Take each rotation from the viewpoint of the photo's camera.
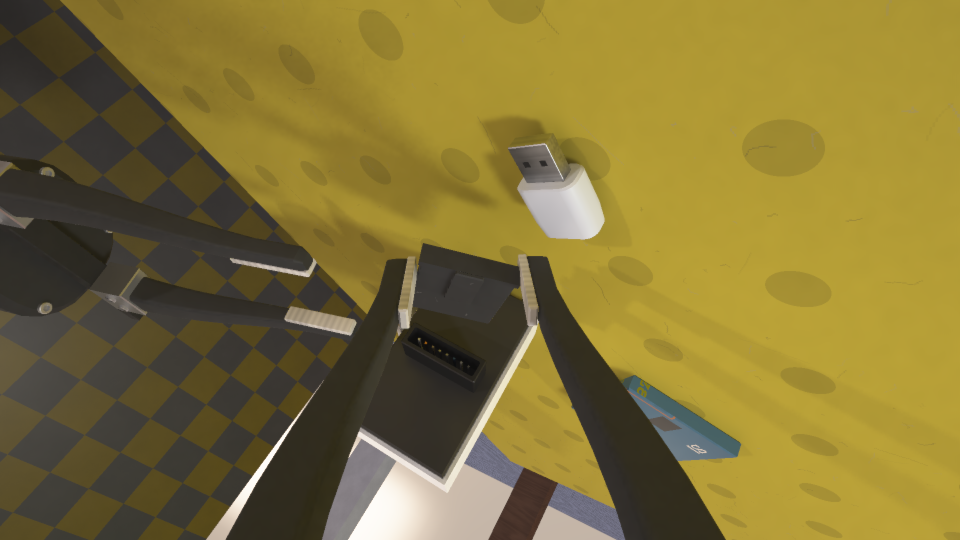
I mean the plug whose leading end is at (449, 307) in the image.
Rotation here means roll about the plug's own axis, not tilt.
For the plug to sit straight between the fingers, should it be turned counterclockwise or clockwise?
counterclockwise

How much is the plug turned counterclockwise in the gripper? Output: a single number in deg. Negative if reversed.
-8.9
